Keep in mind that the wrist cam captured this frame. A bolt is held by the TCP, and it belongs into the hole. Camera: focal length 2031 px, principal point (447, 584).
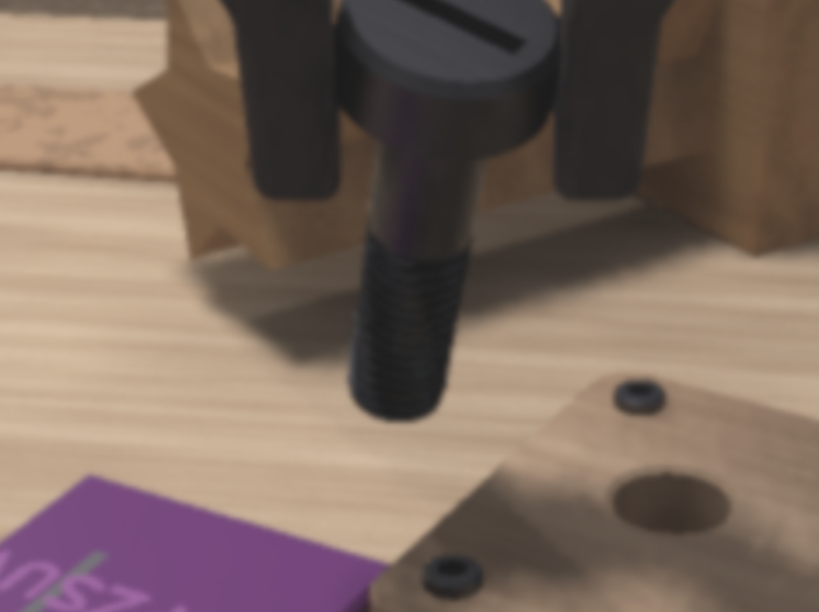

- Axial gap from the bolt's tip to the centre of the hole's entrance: 6 mm
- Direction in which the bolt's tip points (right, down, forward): [-0.13, 0.62, 0.78]
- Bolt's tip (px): (395, 389)
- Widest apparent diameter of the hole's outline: 121 px
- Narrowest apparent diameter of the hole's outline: 63 px
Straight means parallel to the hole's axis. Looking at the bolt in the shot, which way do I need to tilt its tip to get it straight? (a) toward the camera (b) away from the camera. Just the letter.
a
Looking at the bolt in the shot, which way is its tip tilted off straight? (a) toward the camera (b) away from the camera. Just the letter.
b
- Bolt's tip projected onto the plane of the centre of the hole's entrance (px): (396, 453)
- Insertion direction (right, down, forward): [0.00, 0.83, 0.56]
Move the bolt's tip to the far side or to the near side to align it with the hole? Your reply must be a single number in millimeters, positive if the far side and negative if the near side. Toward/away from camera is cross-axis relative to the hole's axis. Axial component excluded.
-6
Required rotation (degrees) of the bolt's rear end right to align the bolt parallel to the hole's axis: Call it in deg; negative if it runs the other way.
-8
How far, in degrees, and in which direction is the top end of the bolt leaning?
8° to the right
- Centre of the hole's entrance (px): (672, 498)
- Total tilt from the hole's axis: 19 deg
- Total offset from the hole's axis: 23 mm
